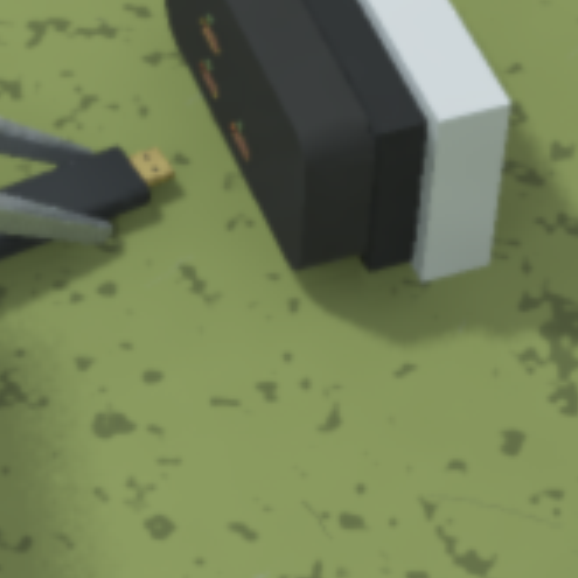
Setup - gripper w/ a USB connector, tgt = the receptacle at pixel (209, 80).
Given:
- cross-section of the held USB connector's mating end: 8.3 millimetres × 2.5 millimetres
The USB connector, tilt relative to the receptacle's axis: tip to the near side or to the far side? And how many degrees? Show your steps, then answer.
If it were straight, the USB connector would be seen about 76° from end-on
It's seen about 70° from end-on
Its rear end leans 76 - 70 = 6° to the near side, so its tip points to the far side
Final answer: 6 degrees to the far side
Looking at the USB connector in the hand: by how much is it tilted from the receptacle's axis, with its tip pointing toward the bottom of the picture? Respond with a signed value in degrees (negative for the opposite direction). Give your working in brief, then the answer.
Tip at (165, 162)
20 mm back along its center line: (74, 196)
If it were straight, that would be at (68, 186)
The difference has a component of 11.2 px toward the bottom of the picture
At about 5.18 px/mm, that's 11.2 / 5.18 = 2.2 mm
Its rear end leans asin(2.2 / 20) = 6° that way, so its tip points toward the top of the picture
Final answer: -6
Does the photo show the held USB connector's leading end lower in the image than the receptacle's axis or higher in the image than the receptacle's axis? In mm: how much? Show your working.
Tip at (165, 162), receptacle at (209, 80)
Gap along the axis ≈ 13.2 mm
Pushed straight in, it lands at (229, 146)
Its miss has a component of 69.0 px toward the bottom of the picture
Scale that way ≈ 5.09 px/mm
Offset = 69.0 / 5.09 = 13.6 mm
Final answer: 13.6 mm lower
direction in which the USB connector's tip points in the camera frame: [0.89, -0.33, 0.32]
